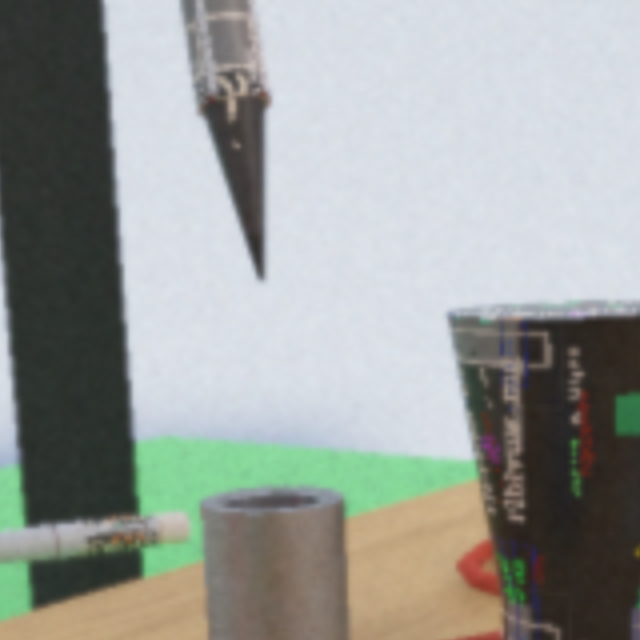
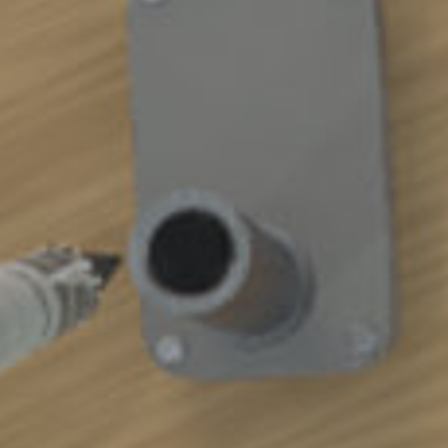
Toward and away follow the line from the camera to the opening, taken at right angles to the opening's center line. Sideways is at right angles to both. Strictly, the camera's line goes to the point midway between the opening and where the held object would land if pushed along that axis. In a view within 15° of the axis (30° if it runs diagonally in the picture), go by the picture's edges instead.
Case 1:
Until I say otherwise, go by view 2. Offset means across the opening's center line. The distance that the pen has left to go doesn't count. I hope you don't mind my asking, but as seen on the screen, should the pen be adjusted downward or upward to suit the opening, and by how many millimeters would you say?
Upward, 5 mm

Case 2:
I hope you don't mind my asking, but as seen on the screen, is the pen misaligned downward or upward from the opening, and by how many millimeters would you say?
Downward, 5 mm

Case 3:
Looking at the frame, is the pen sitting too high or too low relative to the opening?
Too low

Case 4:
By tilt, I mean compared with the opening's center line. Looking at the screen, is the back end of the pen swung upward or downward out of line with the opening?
downward

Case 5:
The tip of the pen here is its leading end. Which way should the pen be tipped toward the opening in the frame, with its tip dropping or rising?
dropping
